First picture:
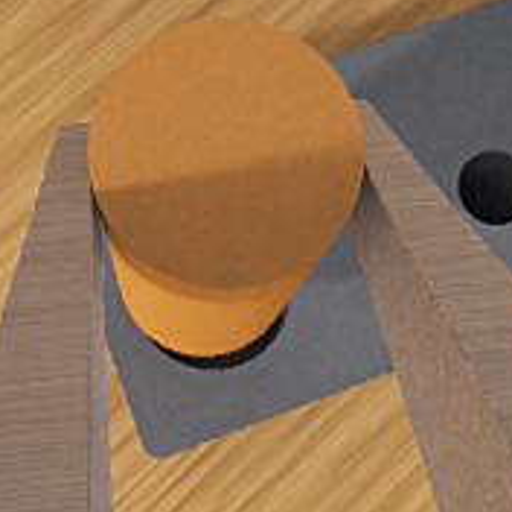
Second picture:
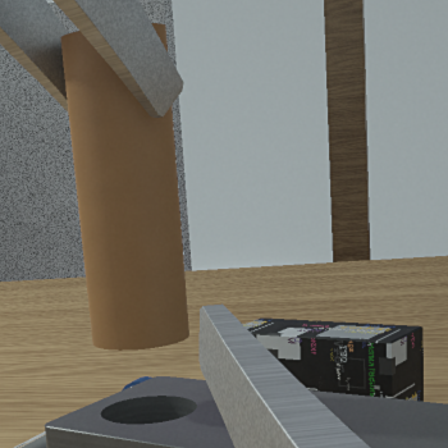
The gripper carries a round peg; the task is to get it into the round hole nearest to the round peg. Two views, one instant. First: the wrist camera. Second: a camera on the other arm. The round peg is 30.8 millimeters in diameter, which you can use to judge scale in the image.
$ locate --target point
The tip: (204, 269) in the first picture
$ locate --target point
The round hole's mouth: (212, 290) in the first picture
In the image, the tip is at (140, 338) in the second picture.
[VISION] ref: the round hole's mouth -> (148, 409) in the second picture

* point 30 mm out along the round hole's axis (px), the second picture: (140, 317)
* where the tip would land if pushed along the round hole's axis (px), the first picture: (201, 285)
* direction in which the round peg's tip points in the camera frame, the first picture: [-0.06, 0.18, 0.98]

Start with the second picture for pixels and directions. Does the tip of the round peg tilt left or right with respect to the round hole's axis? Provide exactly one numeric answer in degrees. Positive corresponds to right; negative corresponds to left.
0

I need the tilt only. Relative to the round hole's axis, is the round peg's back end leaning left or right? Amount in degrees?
0 degrees
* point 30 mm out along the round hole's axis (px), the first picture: (218, 268)
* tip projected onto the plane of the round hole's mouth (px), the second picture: (147, 407)
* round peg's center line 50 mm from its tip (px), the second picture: (126, 177)
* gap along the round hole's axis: 22.7 mm
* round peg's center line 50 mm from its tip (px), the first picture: (214, 218)

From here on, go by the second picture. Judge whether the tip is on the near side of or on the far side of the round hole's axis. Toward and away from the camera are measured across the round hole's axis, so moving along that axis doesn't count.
far side

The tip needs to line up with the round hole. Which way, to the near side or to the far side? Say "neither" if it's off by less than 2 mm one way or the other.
near side

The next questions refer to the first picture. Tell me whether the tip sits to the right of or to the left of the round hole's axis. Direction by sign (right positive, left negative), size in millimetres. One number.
-2.3

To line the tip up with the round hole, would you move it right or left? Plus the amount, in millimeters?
right, 2.3 mm
